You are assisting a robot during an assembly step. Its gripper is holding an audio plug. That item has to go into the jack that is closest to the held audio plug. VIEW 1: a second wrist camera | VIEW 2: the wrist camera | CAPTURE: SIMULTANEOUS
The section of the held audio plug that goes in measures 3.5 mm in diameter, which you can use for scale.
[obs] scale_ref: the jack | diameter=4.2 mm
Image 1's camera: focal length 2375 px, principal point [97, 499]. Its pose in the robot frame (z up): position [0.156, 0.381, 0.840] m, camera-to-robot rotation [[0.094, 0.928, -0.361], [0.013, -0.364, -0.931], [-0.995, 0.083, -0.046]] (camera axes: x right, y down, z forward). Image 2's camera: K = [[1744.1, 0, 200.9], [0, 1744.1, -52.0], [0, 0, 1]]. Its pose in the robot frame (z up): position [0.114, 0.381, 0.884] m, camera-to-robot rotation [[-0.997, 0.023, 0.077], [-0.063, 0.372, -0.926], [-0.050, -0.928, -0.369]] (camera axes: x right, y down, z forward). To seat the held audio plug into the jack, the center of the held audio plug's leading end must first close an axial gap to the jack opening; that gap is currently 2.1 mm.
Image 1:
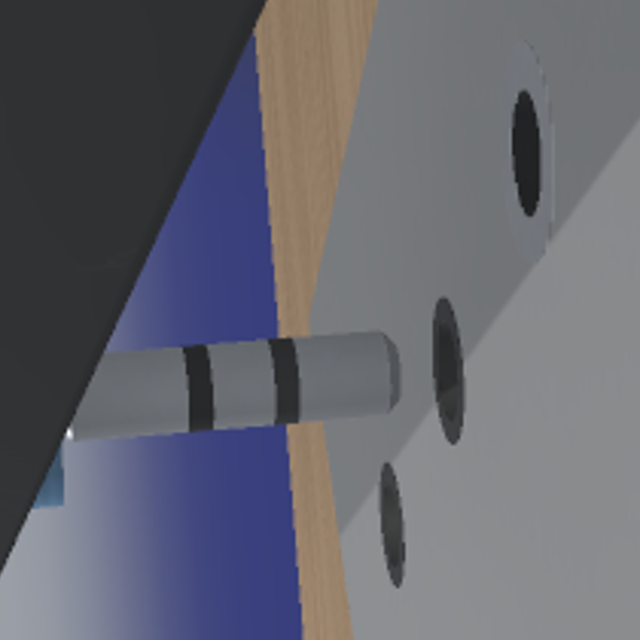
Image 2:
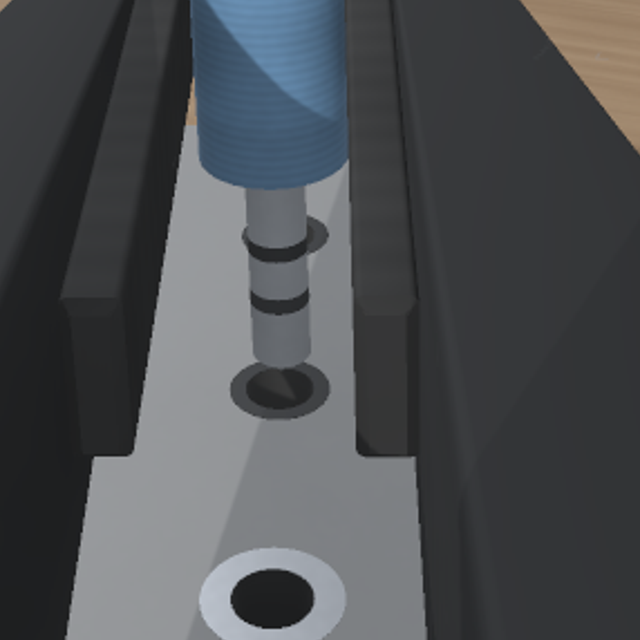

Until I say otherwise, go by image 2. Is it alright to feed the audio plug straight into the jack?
Yes. It's lined up and straight, so guide it straight in.
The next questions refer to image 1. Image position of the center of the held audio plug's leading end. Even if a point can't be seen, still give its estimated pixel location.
[395, 371]
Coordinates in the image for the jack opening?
[448, 370]
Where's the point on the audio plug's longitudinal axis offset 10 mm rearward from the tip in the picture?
[152, 392]
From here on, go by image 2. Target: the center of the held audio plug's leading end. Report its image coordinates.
[282, 357]
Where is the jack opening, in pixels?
[279, 388]
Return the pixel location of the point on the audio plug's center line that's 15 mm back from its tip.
[273, 136]
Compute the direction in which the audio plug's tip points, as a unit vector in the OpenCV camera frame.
[0.05, 0.93, 0.37]
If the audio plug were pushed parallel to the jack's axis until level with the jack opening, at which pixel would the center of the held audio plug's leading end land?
[283, 387]
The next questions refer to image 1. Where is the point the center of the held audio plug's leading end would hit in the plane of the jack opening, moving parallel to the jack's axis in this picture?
[447, 367]
